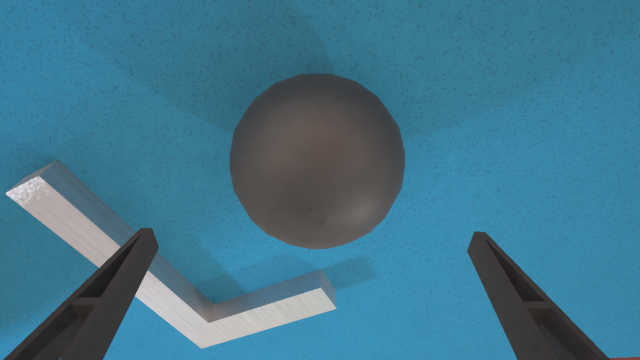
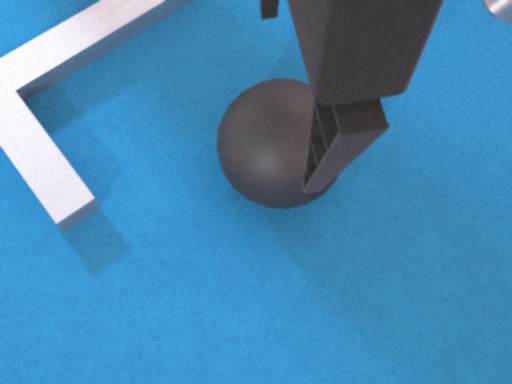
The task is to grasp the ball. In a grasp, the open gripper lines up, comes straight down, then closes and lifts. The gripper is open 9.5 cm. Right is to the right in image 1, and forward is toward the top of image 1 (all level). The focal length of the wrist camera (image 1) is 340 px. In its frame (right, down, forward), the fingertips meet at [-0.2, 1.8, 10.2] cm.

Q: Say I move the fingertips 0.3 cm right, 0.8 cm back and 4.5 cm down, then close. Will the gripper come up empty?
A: No
